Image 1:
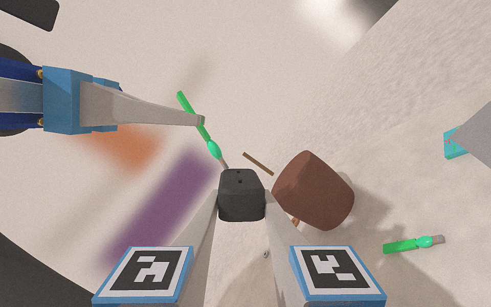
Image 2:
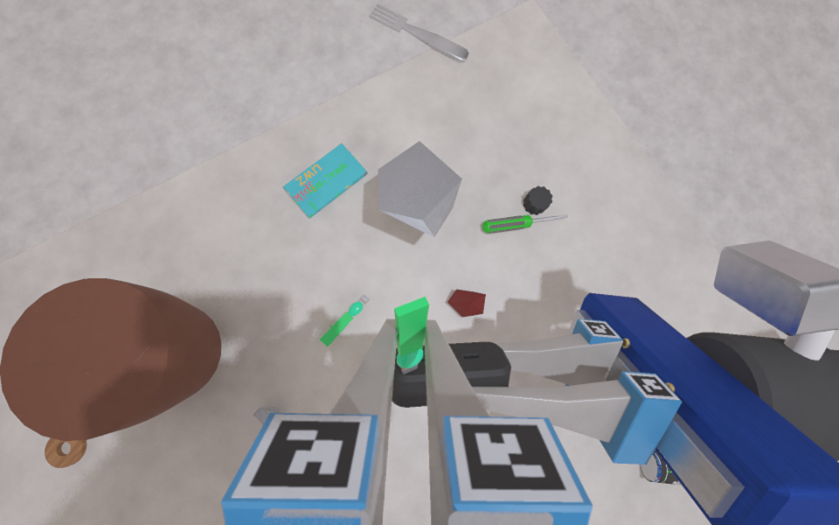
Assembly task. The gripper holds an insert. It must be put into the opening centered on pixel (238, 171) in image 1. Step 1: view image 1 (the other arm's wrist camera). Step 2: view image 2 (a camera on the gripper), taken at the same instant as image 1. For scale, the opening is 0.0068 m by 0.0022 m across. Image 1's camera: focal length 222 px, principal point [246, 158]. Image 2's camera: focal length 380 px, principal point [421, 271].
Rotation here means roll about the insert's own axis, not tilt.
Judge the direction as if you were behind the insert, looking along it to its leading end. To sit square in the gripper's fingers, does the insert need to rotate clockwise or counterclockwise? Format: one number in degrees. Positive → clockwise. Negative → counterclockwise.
25
